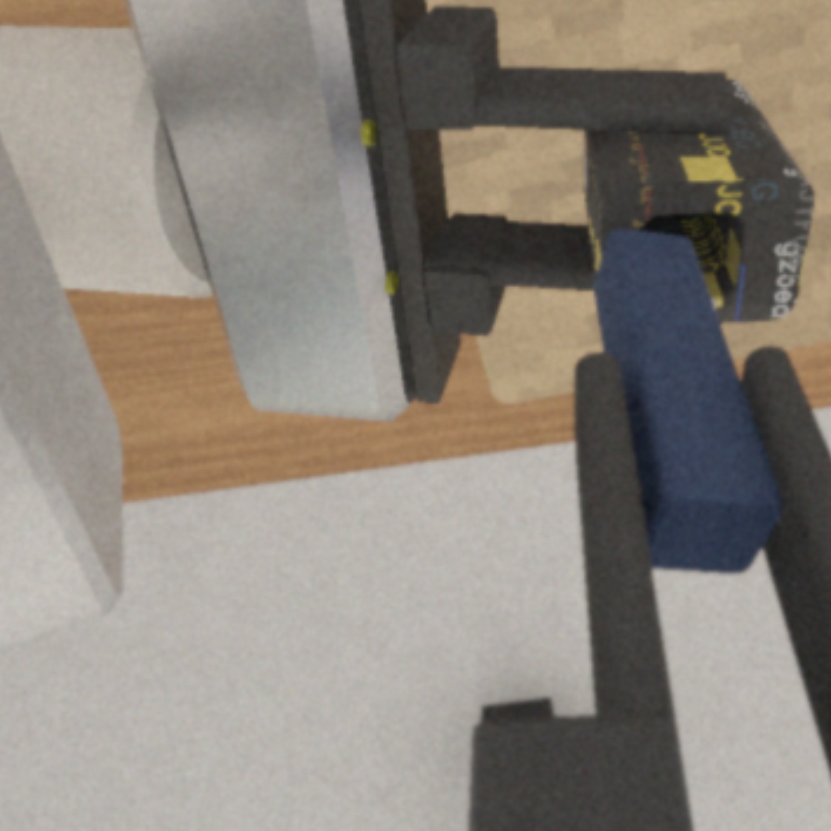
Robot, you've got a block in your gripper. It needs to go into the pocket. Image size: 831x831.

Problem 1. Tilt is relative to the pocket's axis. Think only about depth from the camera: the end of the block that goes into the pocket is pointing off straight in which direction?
Toward the camera
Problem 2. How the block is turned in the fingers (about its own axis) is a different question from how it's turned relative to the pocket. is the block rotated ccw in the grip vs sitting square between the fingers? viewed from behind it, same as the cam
no
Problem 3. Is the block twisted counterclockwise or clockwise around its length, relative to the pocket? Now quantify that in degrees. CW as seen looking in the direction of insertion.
Clockwise, 12.1°
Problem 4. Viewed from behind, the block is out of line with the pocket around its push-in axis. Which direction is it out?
Clockwise
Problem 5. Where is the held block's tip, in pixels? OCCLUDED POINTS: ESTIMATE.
[641, 265]
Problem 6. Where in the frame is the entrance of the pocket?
[689, 259]
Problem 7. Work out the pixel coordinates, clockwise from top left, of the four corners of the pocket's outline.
[640, 216], [746, 212], [735, 298], [637, 302]
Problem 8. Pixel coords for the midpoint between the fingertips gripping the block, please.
[678, 407]
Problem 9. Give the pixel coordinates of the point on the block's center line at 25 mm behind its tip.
[666, 364]
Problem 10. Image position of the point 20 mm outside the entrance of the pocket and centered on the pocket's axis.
[713, 328]
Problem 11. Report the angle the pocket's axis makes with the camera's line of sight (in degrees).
34.9°
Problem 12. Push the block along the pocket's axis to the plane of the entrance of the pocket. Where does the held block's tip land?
[640, 260]
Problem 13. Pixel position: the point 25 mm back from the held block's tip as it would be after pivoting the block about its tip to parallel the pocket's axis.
[663, 358]
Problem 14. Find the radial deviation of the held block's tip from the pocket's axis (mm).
8.9 mm
